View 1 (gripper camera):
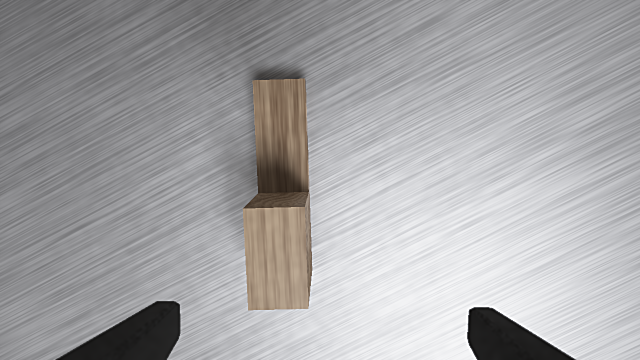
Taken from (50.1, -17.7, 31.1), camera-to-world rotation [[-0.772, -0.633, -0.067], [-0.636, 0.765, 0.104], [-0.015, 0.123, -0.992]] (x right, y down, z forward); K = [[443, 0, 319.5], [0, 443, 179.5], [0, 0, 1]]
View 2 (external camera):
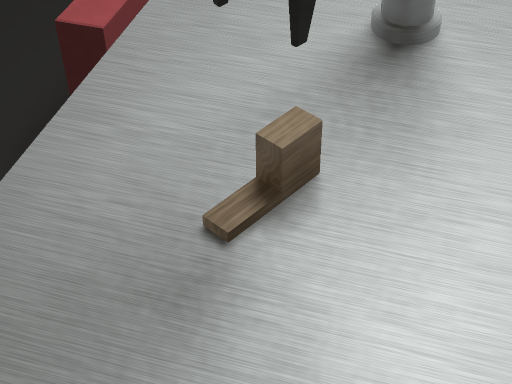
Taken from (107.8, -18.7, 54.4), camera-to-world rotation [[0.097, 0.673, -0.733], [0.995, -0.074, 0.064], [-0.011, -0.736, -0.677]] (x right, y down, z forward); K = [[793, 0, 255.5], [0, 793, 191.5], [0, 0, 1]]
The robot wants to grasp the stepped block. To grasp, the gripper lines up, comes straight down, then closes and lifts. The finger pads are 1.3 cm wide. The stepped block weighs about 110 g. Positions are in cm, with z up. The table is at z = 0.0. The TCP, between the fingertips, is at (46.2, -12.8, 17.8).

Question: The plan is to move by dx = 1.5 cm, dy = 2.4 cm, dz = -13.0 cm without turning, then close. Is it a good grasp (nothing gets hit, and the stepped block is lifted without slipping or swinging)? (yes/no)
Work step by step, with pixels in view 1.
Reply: Open fingertips: (206, 241) and (355, 244)
Their height above the table: 4.8 cm
Way in: clear.
The fingers overlap it by 2.1 cm from their tips.
Width at the pads: 3.4 cm
Once gripped, the pads press on it head-on.
Weight: about 110 g
Center of mass: (282, 220), 1.0 cm horizontally from the middle of where it's gripped
The pads can hold that.
Answer: yes

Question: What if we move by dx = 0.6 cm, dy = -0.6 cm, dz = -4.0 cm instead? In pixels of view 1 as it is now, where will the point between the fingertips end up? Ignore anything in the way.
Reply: (322, 258)

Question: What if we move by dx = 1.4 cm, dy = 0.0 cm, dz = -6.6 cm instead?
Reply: (300, 240)

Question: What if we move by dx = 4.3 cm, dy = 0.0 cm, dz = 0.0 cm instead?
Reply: (216, 236)

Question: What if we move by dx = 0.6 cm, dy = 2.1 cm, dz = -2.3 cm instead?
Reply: (275, 324)
